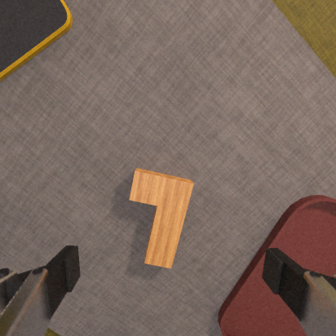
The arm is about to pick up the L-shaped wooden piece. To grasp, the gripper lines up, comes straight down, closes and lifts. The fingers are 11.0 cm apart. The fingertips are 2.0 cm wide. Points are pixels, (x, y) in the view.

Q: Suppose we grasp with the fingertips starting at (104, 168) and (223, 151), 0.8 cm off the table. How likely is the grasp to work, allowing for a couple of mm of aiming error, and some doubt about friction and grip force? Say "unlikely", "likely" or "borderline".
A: unlikely
